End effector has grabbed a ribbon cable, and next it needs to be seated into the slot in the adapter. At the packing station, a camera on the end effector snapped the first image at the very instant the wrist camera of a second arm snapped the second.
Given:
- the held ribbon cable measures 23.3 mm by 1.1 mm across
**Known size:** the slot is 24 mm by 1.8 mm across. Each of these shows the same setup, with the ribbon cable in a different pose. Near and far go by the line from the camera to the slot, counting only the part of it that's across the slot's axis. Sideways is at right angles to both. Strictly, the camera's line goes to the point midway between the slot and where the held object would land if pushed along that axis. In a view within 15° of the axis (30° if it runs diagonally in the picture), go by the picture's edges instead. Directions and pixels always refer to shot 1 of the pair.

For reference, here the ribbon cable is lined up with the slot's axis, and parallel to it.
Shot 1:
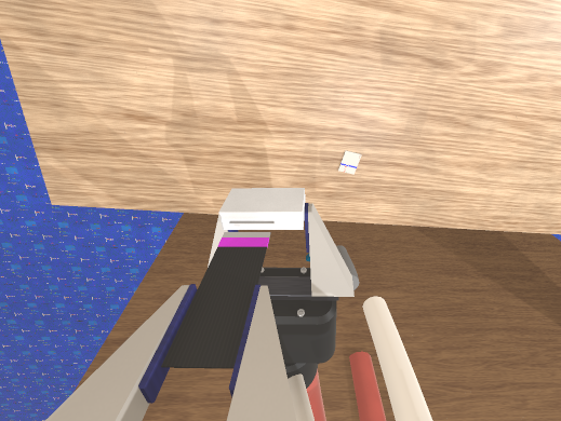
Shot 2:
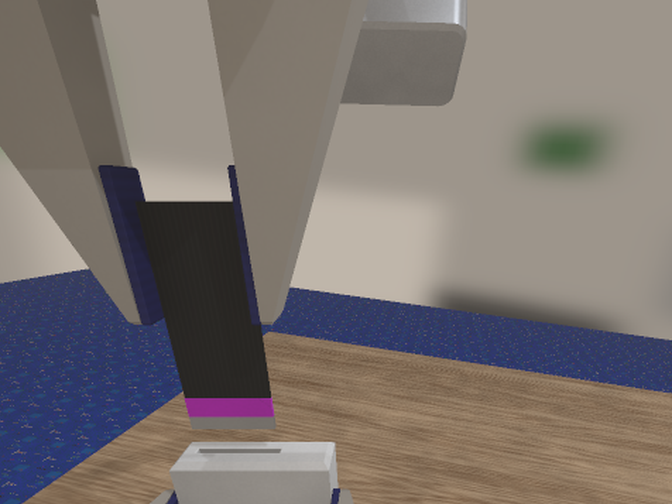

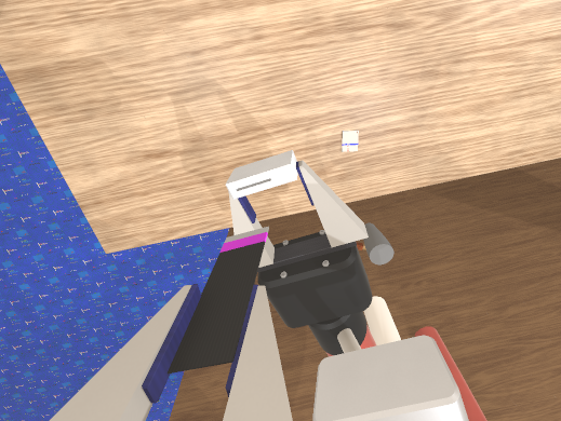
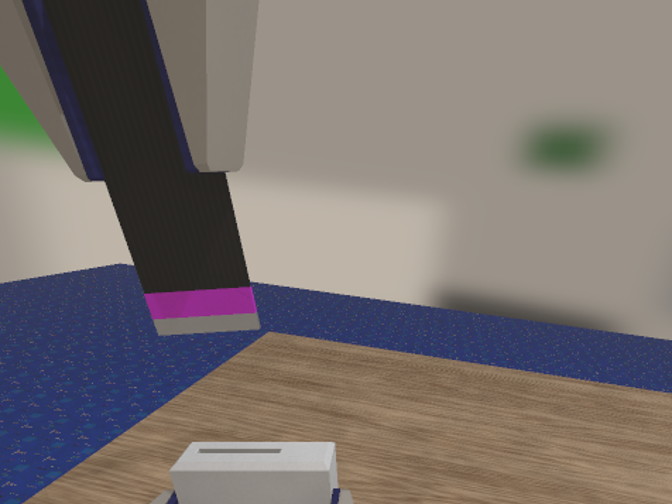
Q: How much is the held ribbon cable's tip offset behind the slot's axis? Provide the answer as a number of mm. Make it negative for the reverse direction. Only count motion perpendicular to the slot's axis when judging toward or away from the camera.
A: 3.6
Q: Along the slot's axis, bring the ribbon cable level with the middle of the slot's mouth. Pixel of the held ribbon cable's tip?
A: x=260, y=192
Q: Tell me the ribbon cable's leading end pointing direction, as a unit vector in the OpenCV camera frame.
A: [0.03, -0.44, 0.90]
